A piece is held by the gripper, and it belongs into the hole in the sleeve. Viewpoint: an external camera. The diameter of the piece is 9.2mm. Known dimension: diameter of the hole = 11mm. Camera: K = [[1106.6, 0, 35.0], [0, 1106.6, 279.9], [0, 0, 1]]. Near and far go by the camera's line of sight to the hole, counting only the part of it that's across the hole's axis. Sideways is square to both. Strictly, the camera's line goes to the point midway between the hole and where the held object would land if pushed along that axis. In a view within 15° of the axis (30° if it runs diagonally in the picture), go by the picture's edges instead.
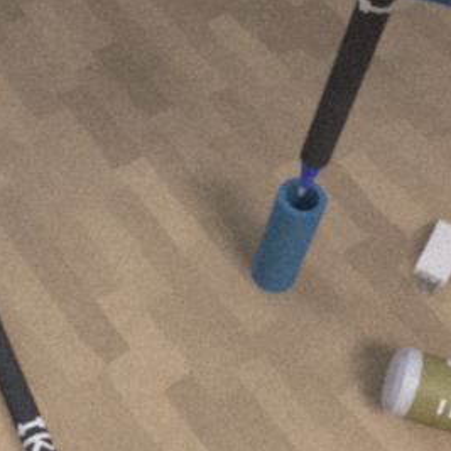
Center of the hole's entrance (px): (302, 197)
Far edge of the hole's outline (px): (307, 184)
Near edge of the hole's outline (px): (297, 209)
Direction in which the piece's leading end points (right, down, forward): [-0.03, 0.53, 0.85]
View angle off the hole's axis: 39°
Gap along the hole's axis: 1.6 mm
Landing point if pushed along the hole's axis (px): (299, 197)
